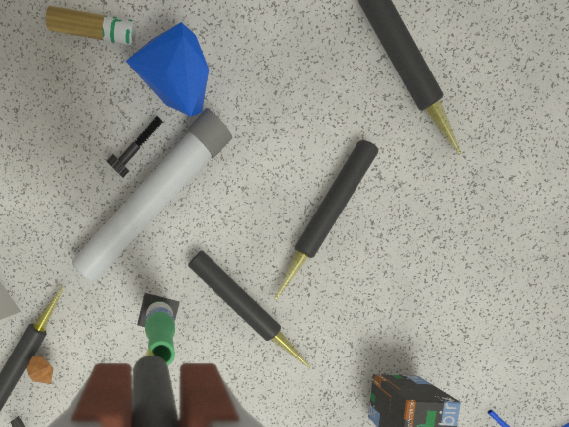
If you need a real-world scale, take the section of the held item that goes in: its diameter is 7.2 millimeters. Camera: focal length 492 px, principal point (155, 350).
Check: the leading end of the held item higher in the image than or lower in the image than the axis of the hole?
Higher
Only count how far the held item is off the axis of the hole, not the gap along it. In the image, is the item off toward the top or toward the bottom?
Top
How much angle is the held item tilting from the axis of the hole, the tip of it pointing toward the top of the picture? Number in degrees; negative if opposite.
+1
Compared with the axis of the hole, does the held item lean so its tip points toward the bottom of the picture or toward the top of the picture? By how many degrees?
1° up
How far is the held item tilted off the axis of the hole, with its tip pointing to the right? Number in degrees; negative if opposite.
-2
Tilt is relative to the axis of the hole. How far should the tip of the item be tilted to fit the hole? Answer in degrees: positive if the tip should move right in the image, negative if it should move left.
+2°
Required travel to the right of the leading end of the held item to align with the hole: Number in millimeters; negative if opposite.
+4.6
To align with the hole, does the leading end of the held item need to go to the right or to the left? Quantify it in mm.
4.6 mm right
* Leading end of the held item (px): (148, 349)
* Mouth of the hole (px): (161, 354)
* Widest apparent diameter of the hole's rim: 20 px
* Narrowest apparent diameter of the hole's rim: 19 px
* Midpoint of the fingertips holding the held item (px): (155, 410)
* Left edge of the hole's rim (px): (151, 354)
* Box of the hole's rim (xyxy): [151, 344, 171, 364]
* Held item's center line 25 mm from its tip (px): (150, 369)
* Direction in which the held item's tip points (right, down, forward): [-0.03, -0.25, 0.97]
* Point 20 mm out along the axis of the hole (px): (161, 368)
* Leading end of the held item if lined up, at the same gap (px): (161, 354)
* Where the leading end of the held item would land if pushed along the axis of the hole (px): (148, 349)
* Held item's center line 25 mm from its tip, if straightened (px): (147, 367)
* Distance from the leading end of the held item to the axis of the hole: 4.9 mm
